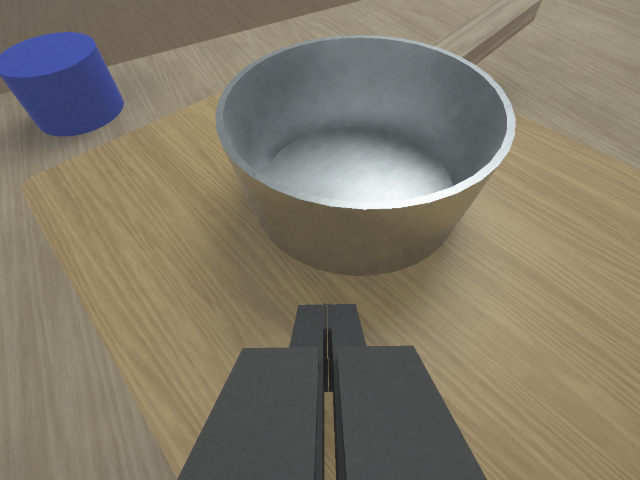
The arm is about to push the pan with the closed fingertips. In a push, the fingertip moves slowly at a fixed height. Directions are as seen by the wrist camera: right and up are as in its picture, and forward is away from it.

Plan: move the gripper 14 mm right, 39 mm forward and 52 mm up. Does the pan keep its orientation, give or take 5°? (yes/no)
yes

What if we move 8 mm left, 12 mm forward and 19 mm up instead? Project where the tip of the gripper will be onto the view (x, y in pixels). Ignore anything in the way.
(307, 277)
